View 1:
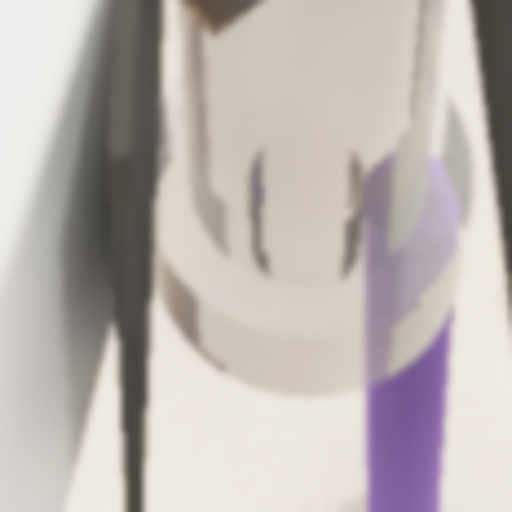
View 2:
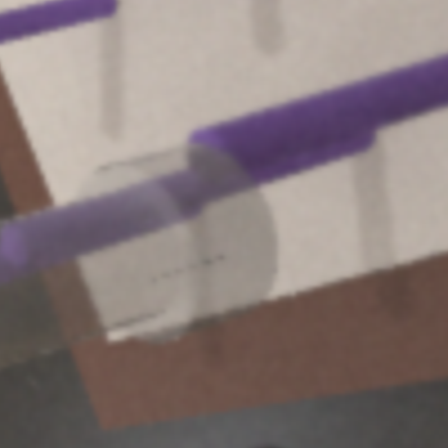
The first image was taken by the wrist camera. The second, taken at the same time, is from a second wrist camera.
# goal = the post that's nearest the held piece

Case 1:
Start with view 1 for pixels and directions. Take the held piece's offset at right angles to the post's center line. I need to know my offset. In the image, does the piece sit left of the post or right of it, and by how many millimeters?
Left of it, 6.0 mm

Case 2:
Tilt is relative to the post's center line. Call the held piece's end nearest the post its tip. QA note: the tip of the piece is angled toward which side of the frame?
Left

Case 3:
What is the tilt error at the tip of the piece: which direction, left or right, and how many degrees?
Left, 2°

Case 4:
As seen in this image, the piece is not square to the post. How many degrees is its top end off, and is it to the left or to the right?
2 degrees, to the right

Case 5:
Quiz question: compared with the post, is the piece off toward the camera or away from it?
Toward it

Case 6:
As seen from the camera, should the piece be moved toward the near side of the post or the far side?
far
